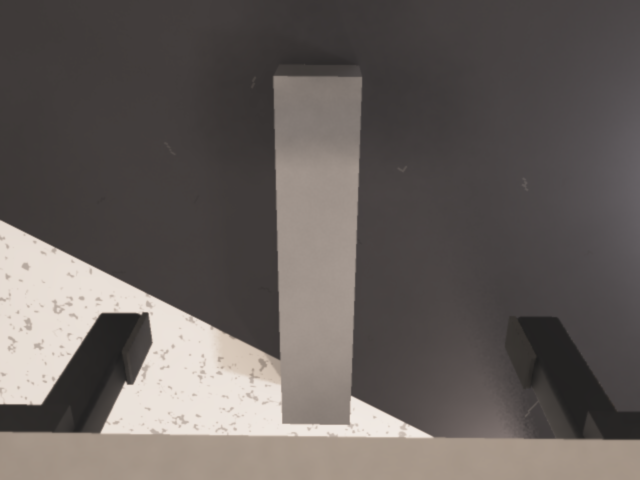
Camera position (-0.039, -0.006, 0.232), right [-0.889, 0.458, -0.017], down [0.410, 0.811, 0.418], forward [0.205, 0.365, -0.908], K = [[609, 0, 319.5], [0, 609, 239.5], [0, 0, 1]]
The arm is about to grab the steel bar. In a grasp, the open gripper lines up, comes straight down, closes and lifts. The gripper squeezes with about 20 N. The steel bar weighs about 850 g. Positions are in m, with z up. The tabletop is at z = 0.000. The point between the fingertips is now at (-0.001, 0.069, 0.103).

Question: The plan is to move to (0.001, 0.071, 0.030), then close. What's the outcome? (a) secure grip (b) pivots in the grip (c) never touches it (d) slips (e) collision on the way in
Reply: c

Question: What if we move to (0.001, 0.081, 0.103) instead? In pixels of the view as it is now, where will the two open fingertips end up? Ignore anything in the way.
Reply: (173, 365) and (518, 369)
